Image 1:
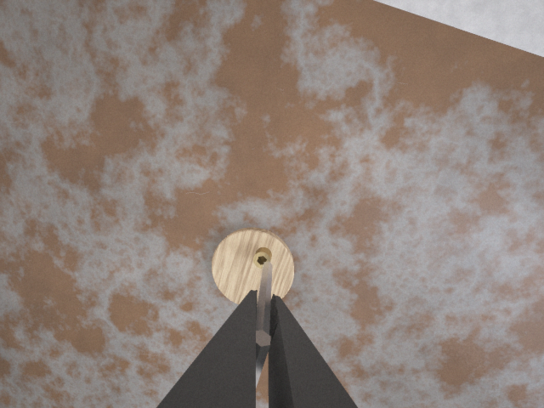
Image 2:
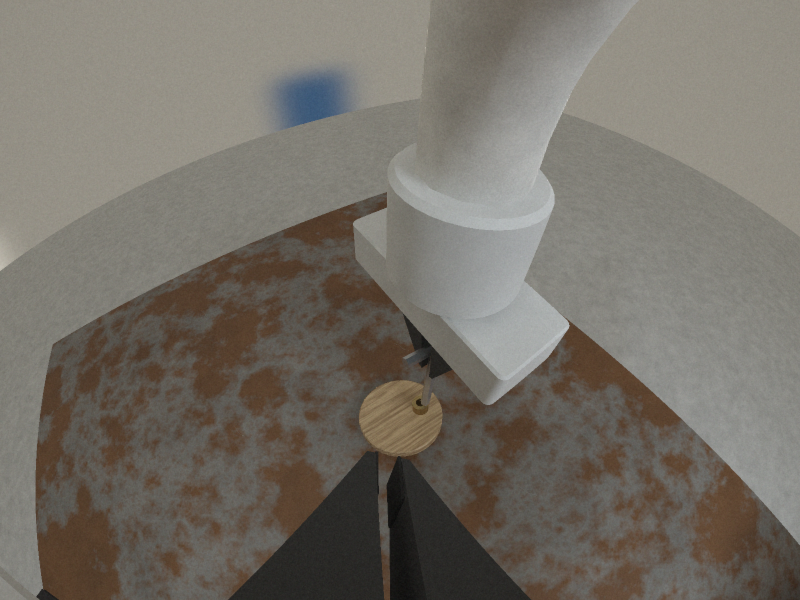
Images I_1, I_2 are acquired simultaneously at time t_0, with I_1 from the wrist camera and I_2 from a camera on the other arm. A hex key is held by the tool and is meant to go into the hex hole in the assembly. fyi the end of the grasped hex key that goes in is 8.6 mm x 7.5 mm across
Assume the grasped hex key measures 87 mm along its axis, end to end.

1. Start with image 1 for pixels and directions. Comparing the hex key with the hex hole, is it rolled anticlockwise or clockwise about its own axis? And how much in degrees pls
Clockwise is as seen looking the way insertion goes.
0°
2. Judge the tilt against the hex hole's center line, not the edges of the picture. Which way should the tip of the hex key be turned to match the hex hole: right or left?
Right
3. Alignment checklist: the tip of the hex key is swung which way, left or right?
left
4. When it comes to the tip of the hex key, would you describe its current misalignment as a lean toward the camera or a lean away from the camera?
Away
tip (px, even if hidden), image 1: (267,265)
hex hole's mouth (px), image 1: (261,260)
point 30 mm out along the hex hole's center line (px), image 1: (255,279)
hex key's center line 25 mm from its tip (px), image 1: (265,279)
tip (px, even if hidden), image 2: (424,402)
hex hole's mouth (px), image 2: (420,402)
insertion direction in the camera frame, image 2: [0.06, 0.72, 0.69]
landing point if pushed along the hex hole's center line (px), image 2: (424,406)
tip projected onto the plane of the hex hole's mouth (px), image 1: (268,261)
